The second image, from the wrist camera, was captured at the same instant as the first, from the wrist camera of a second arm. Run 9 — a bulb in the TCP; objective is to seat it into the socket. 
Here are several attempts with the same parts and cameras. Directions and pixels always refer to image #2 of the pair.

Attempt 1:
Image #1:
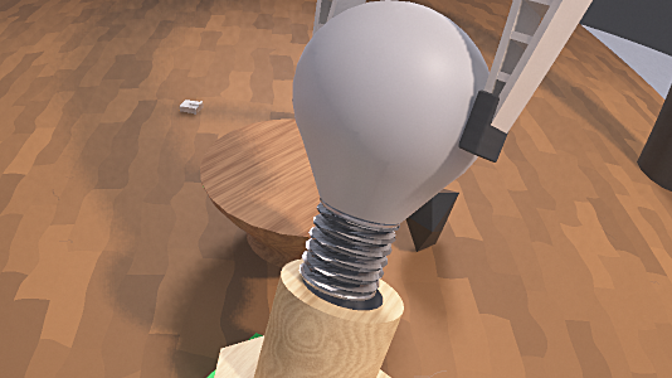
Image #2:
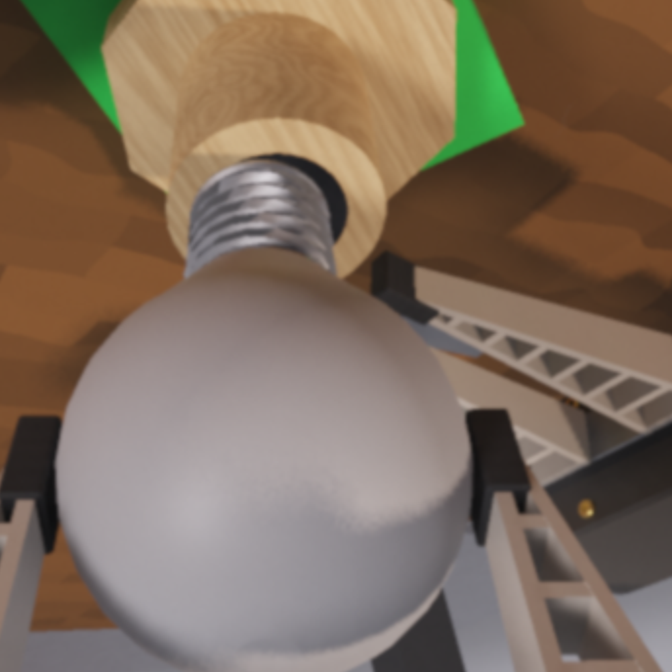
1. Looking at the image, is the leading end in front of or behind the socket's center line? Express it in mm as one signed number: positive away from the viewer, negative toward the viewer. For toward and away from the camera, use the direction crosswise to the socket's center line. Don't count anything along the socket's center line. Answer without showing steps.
0
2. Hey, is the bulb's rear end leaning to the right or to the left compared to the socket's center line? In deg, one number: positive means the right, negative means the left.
0
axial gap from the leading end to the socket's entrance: 1 mm

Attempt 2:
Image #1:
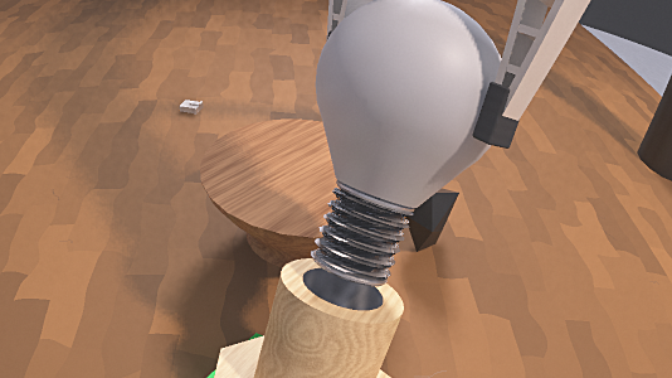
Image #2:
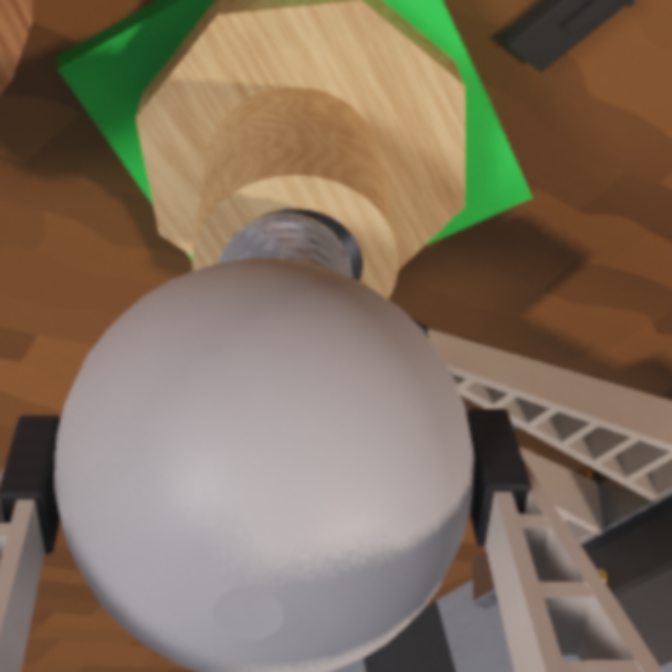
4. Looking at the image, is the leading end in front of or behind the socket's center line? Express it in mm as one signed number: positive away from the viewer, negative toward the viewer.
-2
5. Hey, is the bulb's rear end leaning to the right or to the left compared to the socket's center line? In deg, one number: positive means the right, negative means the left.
-3
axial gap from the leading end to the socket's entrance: 5 mm

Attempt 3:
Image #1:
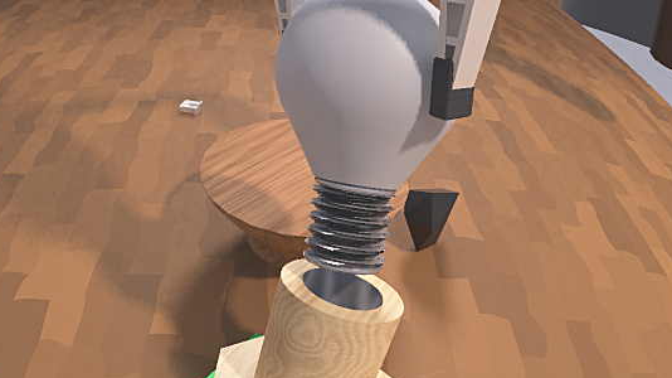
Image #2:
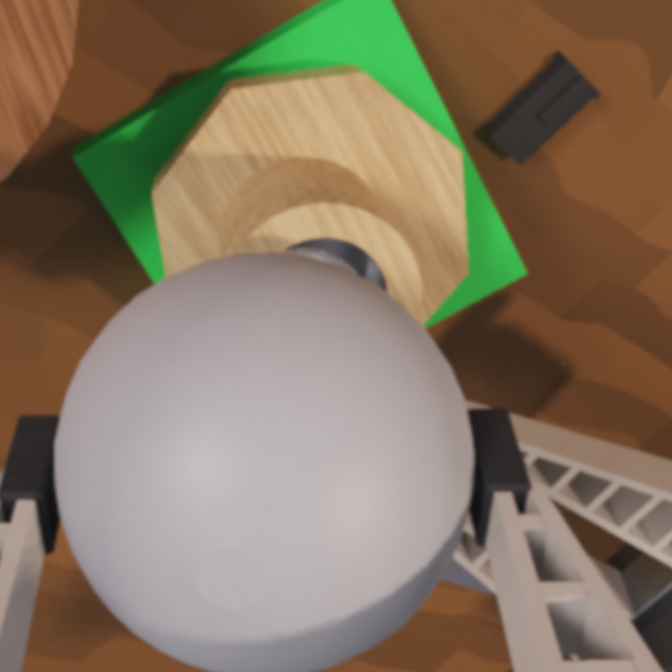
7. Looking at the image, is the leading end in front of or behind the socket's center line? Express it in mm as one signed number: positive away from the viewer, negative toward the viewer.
-2
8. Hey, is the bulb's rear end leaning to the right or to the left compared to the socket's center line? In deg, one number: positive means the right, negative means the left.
-10
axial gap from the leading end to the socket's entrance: 7 mm

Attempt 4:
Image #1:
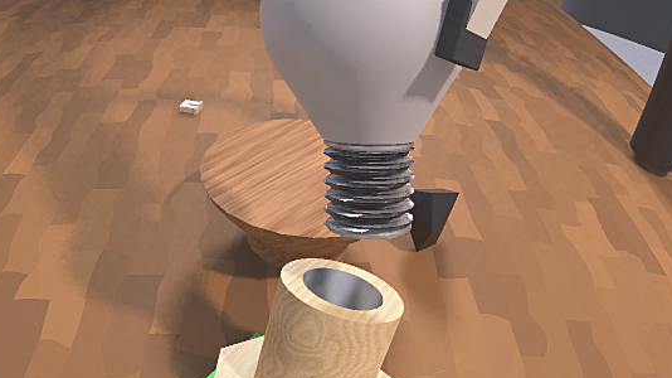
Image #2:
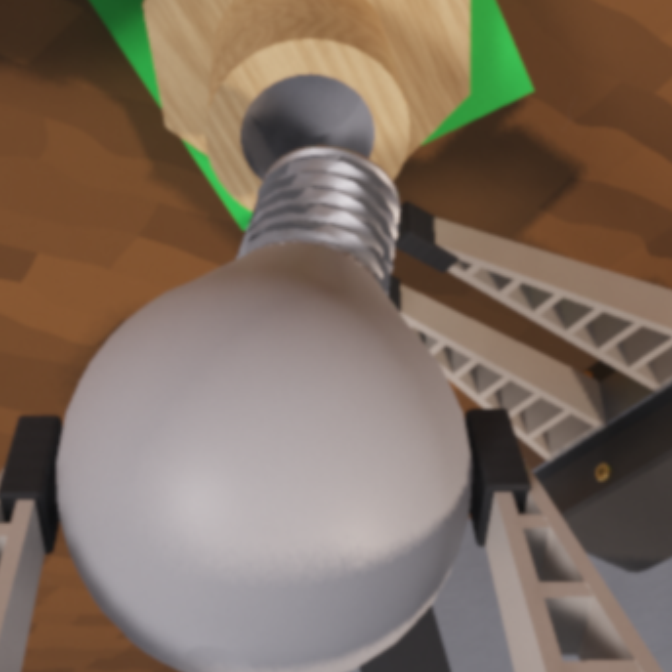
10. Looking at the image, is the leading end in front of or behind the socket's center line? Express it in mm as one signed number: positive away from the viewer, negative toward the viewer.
2
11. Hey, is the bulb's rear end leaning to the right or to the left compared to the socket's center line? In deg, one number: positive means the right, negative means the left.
-13
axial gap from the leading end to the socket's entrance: 22 mm

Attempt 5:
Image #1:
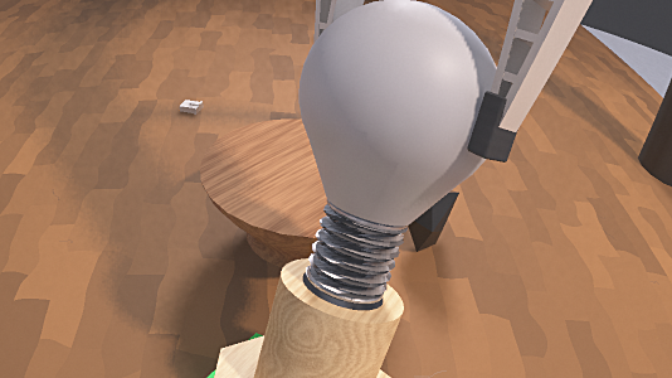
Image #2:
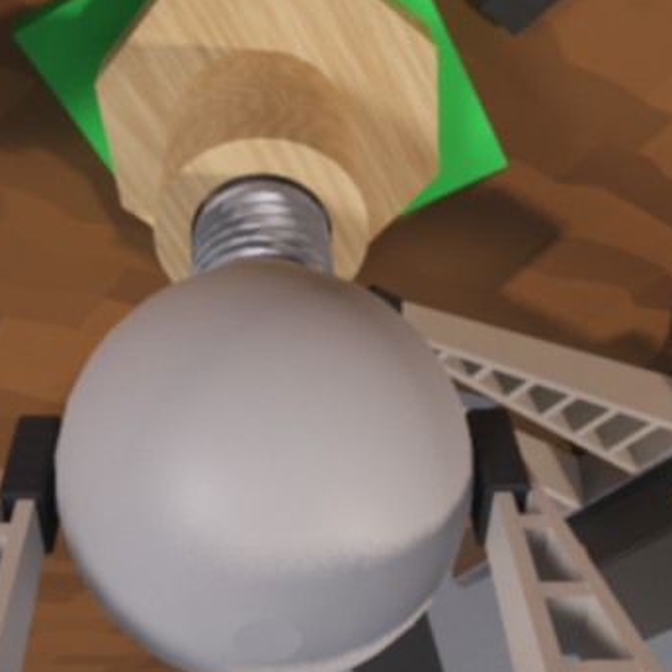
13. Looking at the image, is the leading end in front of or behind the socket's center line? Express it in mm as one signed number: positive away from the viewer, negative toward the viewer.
0
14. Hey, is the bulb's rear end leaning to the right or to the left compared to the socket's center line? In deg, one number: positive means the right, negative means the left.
0
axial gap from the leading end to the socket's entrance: 1 mm
